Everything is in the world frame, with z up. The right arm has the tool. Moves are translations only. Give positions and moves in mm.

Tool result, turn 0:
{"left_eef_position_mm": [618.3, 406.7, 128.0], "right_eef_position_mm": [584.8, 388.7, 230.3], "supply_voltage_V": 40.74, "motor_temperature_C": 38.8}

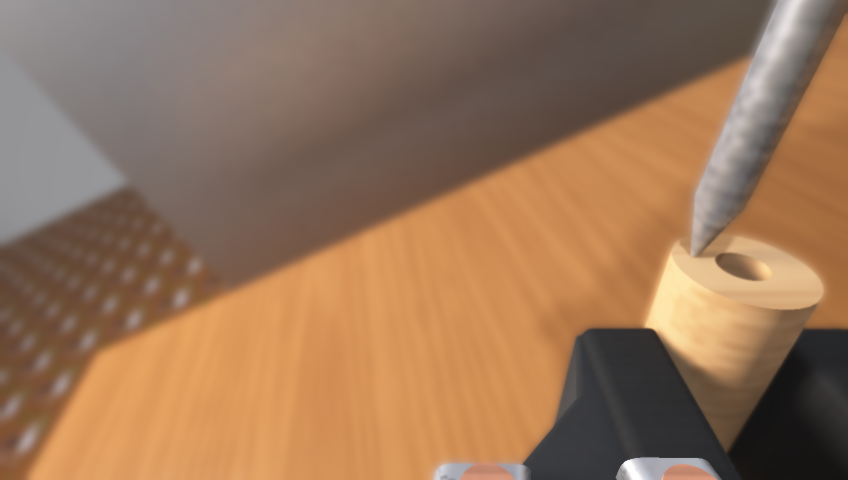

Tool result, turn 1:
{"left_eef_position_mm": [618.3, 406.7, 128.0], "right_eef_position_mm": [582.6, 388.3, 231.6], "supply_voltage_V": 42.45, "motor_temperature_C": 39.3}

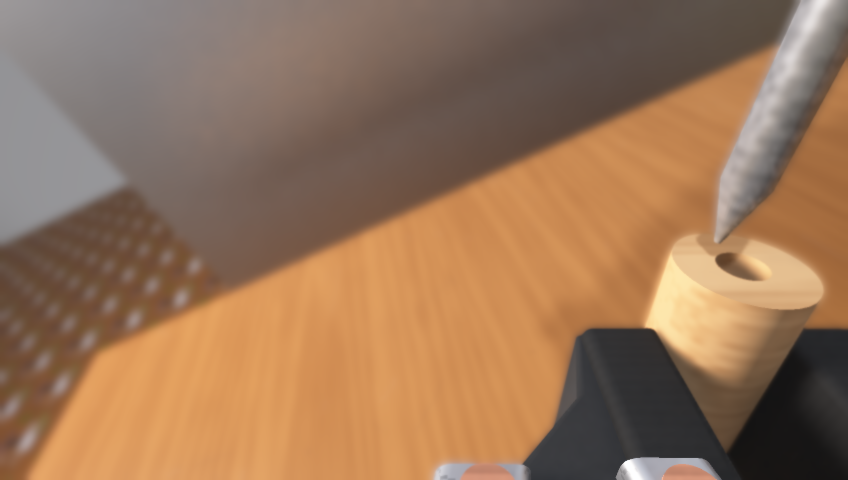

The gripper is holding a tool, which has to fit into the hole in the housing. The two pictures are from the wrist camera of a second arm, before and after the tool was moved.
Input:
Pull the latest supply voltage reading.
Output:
42.45 V
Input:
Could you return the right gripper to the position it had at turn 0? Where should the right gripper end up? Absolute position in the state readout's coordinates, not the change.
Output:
[584.8, 388.7, 230.3]
